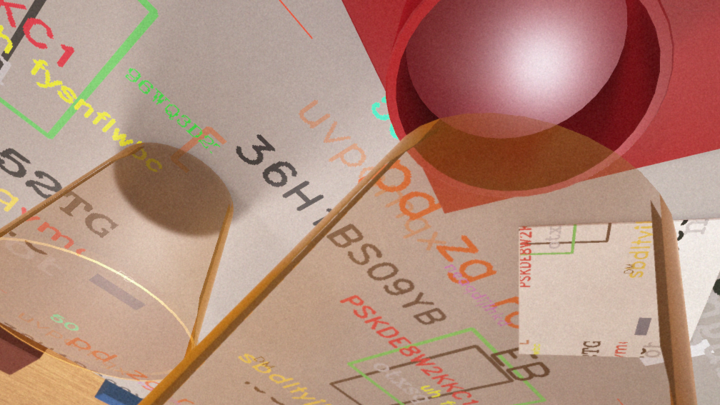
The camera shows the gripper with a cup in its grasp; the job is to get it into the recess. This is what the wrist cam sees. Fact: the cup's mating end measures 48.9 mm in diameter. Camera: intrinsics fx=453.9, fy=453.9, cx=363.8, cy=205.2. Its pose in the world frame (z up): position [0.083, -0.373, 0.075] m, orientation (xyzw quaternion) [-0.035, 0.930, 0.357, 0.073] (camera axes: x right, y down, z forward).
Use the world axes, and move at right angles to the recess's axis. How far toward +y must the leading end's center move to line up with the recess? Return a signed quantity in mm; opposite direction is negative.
-9.1

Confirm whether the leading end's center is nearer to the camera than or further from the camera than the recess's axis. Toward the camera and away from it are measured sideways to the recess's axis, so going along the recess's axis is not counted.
Further

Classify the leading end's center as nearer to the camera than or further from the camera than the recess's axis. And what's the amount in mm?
7.9 mm further

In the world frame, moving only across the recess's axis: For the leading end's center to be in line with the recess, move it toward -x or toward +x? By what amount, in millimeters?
2.0 mm -x

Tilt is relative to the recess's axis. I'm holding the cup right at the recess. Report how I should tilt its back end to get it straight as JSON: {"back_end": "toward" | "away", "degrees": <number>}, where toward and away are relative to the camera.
{"back_end": "toward", "degrees": 6}

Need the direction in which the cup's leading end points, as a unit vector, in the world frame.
[-0.31, -0.21, -0.93]

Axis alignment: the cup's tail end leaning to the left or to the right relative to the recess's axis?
Left

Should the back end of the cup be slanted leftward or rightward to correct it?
It should be slanted rightward.

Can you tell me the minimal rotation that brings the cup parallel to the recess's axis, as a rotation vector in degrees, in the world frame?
[12, -18, 0]

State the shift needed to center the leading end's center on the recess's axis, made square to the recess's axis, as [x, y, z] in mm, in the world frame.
[-2.0, -9.1, 0.0]
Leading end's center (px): (509, 223)
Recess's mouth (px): (518, 95)
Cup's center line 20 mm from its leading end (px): (471, 320)
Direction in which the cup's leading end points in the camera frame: [0.46, -0.73, 0.50]

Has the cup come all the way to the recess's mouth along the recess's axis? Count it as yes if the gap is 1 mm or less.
No
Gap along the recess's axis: 30.3 mm
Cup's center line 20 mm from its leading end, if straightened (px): (520, 318)
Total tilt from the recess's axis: 22 degrees
